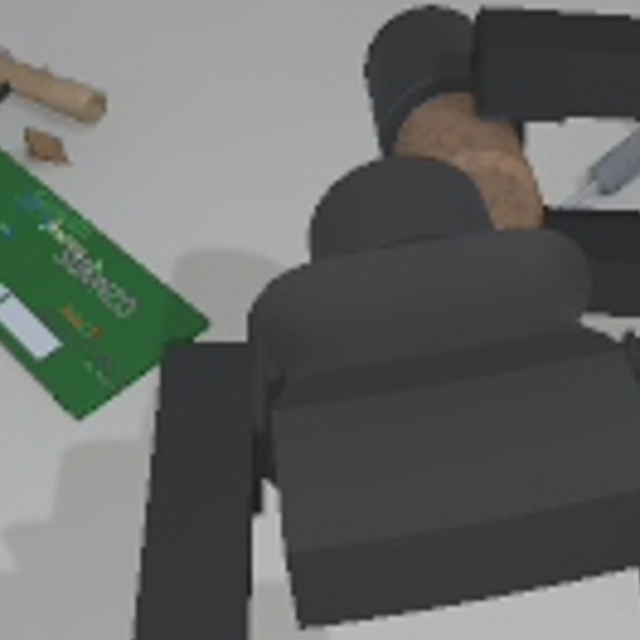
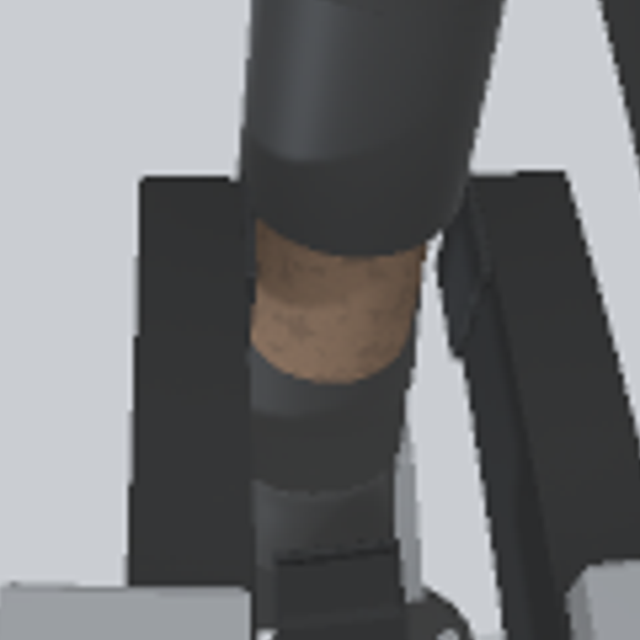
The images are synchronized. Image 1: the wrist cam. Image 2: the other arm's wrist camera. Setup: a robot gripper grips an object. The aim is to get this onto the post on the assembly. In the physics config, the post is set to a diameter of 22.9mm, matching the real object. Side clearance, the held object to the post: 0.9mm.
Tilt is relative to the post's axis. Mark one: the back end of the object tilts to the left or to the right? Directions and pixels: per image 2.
right
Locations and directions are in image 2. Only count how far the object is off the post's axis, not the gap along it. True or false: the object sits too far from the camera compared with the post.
True
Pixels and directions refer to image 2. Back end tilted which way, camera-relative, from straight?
Toward the camera.
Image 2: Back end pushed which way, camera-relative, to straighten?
Away from the camera.
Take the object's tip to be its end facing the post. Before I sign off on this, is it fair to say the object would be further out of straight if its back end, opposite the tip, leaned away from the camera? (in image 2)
No
